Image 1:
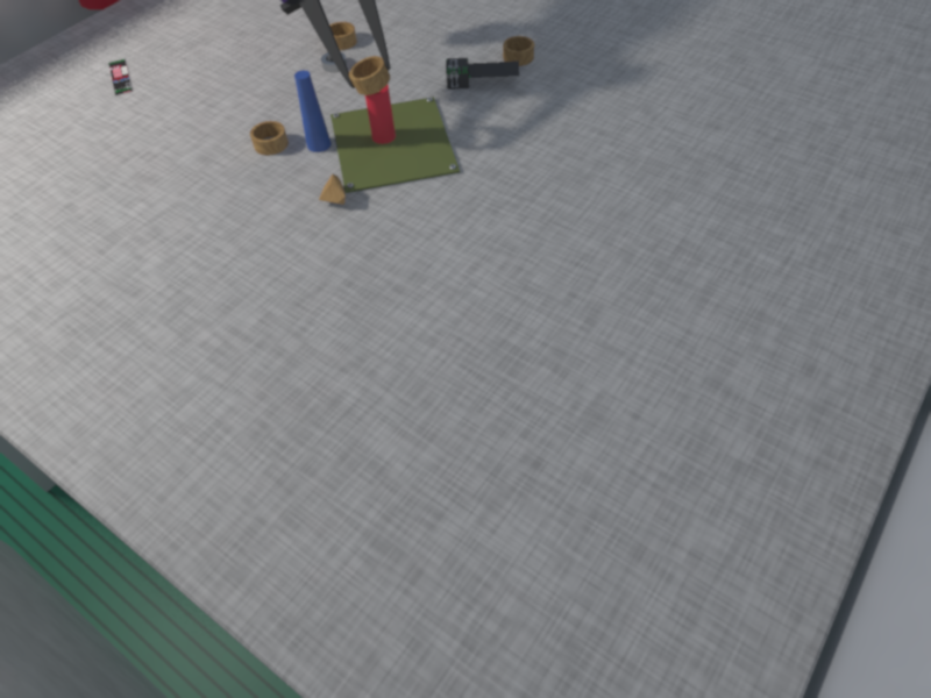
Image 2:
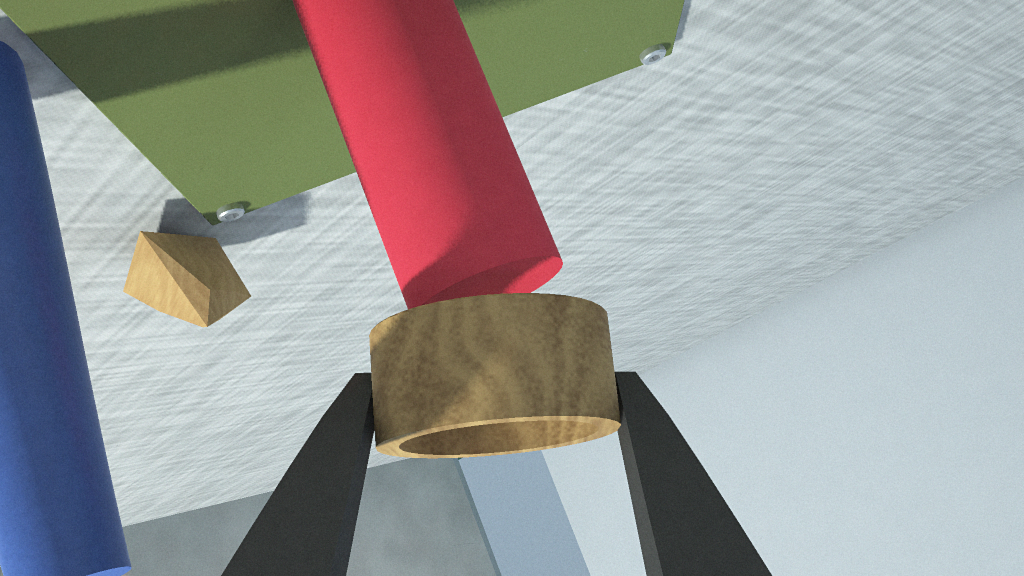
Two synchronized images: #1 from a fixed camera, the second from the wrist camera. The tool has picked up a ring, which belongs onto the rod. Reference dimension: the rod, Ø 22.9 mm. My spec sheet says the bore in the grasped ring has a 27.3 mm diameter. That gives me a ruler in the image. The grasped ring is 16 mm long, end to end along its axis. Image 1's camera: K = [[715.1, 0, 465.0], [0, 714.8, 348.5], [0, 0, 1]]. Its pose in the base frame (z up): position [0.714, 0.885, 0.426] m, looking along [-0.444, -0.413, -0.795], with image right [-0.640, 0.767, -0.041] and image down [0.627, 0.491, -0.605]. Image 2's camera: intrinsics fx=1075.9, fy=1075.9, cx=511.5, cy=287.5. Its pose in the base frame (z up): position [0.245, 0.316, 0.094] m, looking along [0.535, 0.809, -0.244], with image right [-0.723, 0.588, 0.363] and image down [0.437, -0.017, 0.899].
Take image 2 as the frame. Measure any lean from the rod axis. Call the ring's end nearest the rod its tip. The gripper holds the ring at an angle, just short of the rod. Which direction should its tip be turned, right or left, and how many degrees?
Left, 16 degrees
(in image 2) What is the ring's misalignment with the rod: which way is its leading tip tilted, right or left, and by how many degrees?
Right, 16 degrees
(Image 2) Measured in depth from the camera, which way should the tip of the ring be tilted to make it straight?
Toward the camera
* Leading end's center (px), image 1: (373, 83)
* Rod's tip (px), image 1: (376, 87)
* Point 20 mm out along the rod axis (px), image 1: (373, 67)
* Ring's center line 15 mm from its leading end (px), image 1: (366, 68)
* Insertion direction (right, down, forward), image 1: [0.04, 0.61, 0.80]
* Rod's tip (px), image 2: (488, 292)
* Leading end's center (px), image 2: (488, 326)
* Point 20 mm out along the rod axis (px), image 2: (540, 423)
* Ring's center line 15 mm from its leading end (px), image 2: (498, 432)
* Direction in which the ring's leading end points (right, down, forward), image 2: [-0.09, -0.96, 0.28]
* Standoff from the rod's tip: 4.7 mm
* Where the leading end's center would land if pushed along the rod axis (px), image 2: (477, 296)
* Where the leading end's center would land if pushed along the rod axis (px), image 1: (374, 87)
